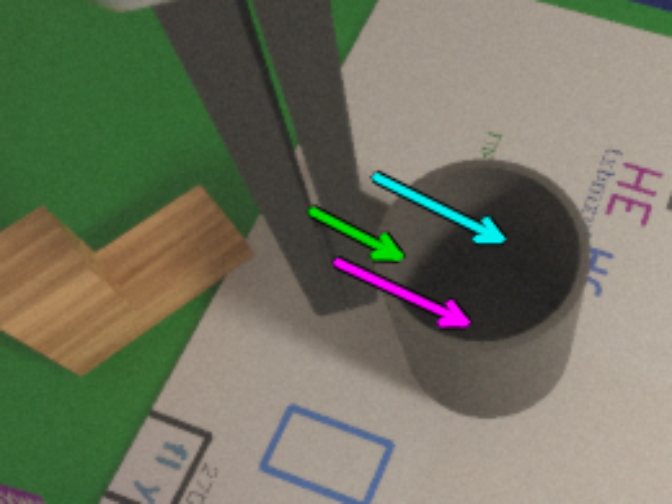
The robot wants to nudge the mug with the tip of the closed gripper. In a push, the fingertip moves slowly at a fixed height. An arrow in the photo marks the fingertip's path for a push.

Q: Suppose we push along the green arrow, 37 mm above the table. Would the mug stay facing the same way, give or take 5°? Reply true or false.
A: true
